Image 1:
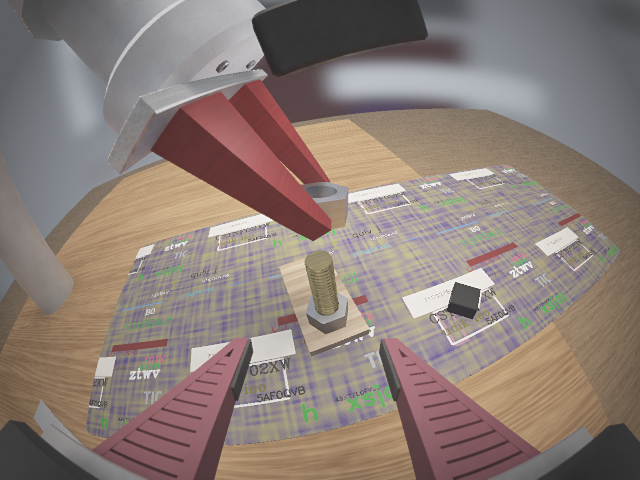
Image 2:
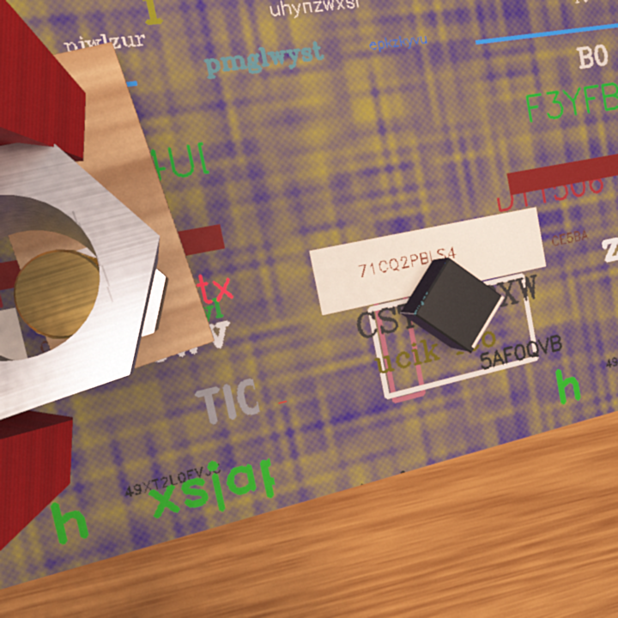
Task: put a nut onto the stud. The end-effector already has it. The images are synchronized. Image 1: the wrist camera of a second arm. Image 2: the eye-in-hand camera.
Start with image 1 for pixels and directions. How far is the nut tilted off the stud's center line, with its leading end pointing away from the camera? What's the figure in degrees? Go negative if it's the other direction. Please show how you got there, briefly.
Leading end at [319, 218]
10 mm back along its center line: [319, 198]
If it were straight, that would be at [316, 200]
The difference has a component of 1.4 px further from the camera
At about 1.08 px/mm, that's 1.4 / 1.08 = 1.3 mm
Its back end leans asin(1.3 / 10) = 7° that way, so its leading end points nearer to the camera
=> -7

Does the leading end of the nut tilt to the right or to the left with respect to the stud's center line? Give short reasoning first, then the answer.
Leading end at [319, 218]
10 mm back along its center line: [319, 198]
If it were straight, that would be at [316, 200]
The difference has a component of 2.5 px to the right
At about 2.18 px/mm, that's 2.5 / 2.18 = 1.1 mm
Its back end leans asin(1.1 / 10) = 6° that way, so its leading end points to the left
=> Left

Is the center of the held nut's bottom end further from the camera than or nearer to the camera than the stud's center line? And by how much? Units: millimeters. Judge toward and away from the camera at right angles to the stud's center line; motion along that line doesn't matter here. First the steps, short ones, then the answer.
Image 1: leading end at [319, 218], stud at [318, 259]
Image 2: leading end at [38, 295], stud at [61, 294]
Let g be the gap along the axis, d the offset away from image 1's camera, and s the offset to the right in image 1
s ≈ 4.3 mm
In image 1 it looks 19.1 mm out along the axis: 0.73 g + 0.68 d - 0.01 s = 19.1
In image 2 it looks 0.2 mm across the axis (down is positive): -1.0 d - 0.1 s = 0.2
Solving: g = 26.8 mm, d = -0.6 mm
=> 0.6 mm nearer

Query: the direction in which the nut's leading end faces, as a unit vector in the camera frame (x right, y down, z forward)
[0.03, 0.86, 0.52]

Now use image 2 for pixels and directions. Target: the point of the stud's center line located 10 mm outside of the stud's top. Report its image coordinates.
[43, 293]

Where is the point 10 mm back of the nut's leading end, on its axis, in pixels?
[18, 282]

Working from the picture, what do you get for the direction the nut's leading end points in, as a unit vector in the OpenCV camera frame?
[-0.29, 0.11, 0.95]

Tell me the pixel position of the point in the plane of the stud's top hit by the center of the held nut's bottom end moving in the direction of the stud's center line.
[88, 295]

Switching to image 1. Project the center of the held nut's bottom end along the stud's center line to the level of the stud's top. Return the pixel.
[326, 258]
